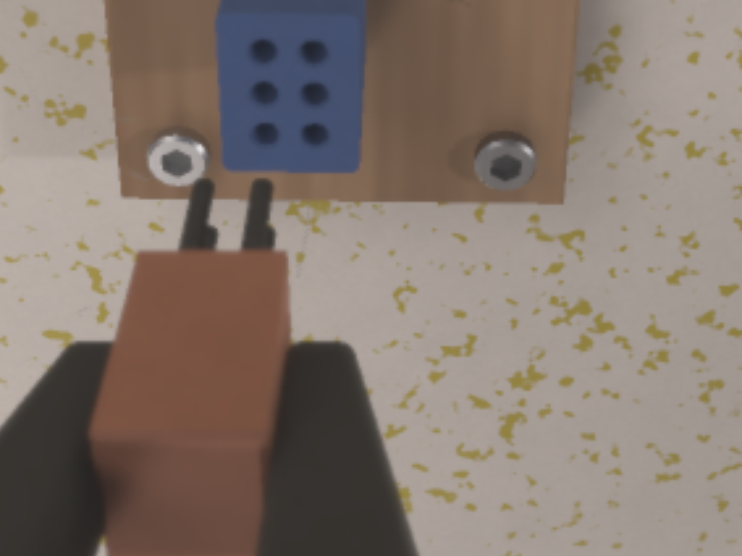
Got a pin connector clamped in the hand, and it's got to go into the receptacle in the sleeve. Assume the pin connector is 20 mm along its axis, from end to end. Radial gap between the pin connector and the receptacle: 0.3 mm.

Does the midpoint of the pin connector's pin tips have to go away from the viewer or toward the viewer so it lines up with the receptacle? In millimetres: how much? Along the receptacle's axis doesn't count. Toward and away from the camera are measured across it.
toward, 0.5 mm
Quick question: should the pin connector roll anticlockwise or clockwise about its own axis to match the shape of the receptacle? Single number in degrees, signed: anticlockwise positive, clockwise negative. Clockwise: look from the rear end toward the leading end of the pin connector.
-0.9
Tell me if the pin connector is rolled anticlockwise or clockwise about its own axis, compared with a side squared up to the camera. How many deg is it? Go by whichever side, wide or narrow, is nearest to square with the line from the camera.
anticlockwise, 10.8 deg
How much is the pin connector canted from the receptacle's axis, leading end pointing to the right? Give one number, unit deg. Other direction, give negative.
0.0
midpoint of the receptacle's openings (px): (289, 95)
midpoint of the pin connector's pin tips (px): (236, 233)
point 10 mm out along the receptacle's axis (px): (276, 187)
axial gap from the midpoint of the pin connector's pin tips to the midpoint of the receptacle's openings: 14.1 mm
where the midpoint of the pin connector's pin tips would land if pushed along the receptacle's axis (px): (260, 96)
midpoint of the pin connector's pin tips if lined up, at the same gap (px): (270, 232)
